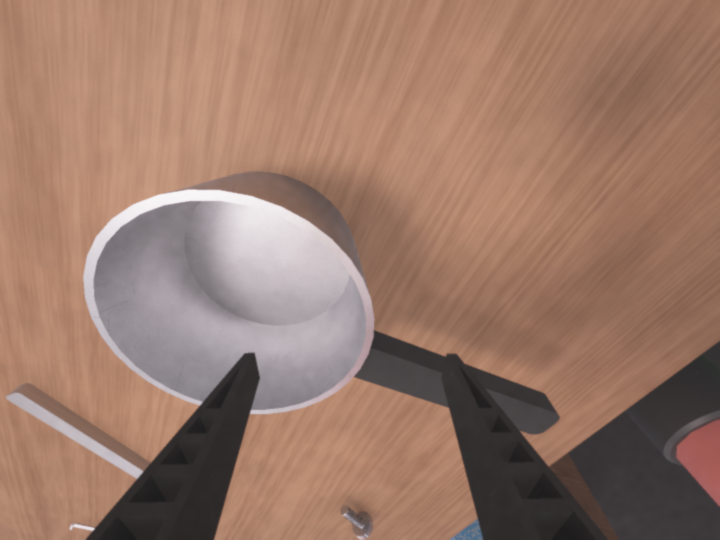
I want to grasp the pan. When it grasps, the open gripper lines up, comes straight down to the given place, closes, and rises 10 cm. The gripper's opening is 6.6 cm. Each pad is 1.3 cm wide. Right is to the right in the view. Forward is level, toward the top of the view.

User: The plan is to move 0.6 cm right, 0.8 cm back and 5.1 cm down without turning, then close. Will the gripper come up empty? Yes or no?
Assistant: No
